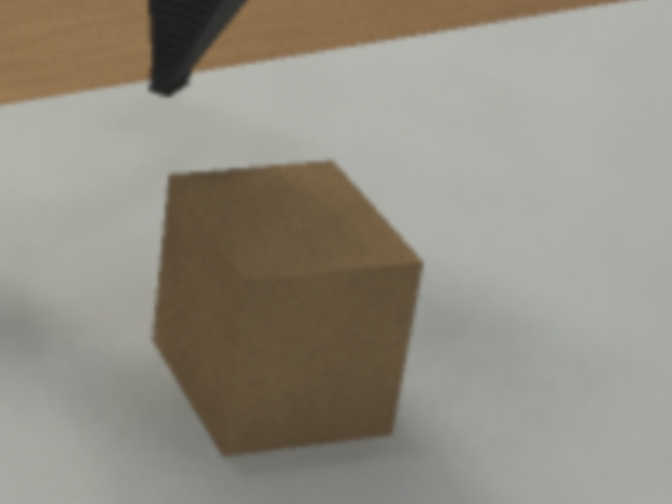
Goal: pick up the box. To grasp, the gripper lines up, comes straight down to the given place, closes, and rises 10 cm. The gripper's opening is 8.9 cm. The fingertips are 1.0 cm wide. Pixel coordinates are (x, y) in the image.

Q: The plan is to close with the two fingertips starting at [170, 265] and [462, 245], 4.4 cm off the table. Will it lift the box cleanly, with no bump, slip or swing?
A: Yes.
